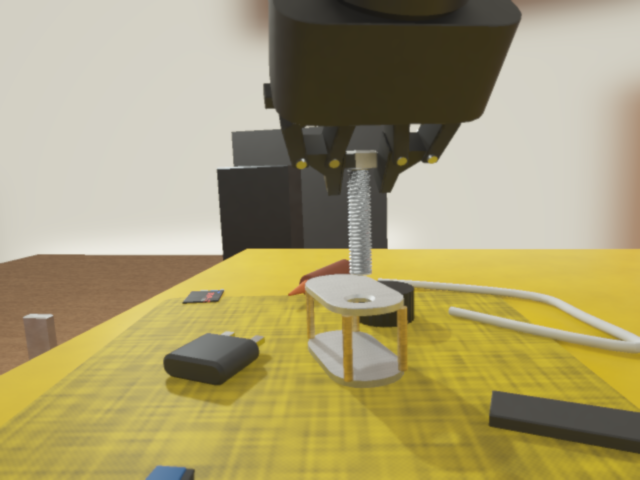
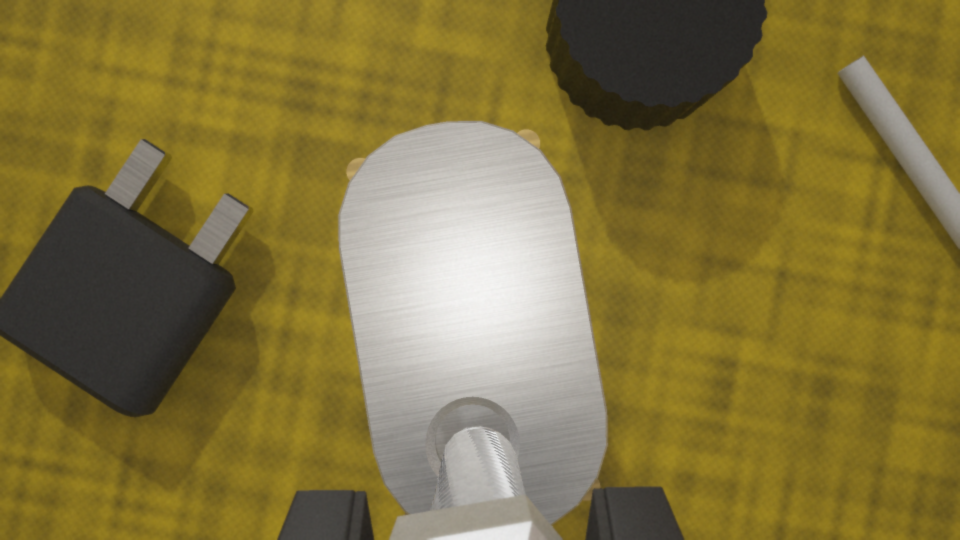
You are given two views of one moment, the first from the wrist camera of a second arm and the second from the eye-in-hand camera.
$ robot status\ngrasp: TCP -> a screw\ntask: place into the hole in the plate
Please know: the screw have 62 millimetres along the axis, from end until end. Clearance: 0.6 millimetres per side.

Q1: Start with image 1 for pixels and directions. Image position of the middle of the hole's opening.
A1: (359, 298)
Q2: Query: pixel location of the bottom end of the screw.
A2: (360, 273)
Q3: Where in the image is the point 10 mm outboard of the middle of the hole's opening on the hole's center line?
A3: (358, 279)
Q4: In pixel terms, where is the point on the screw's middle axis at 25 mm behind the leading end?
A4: (359, 225)
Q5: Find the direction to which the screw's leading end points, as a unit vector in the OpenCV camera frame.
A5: [0.04, 0.99, 0.16]
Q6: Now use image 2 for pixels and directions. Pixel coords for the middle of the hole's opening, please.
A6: (472, 444)
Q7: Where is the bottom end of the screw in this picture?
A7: (479, 463)
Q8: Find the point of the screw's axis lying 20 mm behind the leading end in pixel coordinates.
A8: (479, 500)
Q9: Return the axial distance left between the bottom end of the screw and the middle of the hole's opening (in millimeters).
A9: 13.4 mm
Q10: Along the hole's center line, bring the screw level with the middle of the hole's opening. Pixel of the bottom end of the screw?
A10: (479, 444)
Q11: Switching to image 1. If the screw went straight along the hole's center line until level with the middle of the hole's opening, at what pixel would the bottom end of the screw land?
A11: (361, 298)
